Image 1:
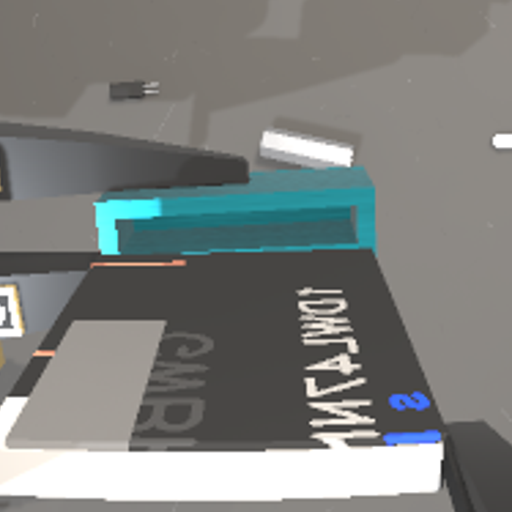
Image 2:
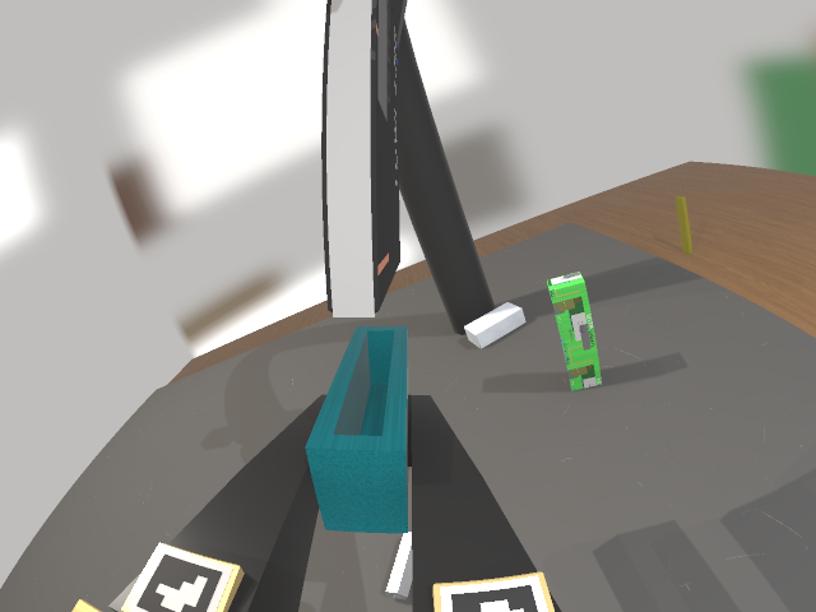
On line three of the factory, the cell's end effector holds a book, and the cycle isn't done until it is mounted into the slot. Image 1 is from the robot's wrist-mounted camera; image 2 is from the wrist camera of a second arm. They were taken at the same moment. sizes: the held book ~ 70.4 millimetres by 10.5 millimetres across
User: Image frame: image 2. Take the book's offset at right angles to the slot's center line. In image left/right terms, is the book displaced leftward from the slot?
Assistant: No
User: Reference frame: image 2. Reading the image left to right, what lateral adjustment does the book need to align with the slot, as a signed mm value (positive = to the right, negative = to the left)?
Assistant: -2 mm
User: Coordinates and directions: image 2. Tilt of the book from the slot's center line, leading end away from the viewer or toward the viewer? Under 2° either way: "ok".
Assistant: ok
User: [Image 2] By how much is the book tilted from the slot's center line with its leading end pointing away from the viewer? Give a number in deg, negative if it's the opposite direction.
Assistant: -0.7
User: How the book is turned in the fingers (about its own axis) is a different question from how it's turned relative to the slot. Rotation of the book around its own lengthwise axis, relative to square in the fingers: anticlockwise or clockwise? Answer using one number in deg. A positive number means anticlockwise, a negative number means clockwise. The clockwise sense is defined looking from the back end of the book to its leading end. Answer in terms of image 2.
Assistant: 0.0
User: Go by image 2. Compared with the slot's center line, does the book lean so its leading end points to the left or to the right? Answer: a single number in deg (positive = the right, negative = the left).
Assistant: -0.1
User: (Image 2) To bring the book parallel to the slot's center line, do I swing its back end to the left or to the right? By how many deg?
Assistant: Left, 0.1°
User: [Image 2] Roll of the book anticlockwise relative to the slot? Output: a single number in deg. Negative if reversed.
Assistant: -1.9
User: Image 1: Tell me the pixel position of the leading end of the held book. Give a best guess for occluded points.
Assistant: (235, 269)
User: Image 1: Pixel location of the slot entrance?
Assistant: (235, 231)
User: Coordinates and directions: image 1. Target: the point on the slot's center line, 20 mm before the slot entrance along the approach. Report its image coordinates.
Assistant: (231, 252)
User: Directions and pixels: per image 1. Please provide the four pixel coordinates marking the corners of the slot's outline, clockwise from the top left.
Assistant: (114, 219), (357, 205), (358, 243), (118, 255)
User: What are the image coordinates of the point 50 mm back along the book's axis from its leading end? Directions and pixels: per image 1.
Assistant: (224, 354)
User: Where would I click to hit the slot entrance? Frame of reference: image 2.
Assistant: (372, 368)
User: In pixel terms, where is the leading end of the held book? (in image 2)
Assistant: (375, 282)
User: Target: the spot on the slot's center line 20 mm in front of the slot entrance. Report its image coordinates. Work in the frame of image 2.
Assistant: (369, 307)
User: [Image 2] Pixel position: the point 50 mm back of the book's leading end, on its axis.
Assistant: (372, 114)
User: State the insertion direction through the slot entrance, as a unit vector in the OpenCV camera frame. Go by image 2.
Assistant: [0.01, 0.97, 0.25]
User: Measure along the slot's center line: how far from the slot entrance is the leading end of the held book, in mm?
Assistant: 27 mm
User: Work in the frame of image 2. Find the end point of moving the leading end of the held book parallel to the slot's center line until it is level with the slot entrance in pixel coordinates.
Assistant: (379, 366)
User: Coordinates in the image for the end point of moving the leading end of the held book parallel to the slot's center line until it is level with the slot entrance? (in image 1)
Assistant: (240, 238)
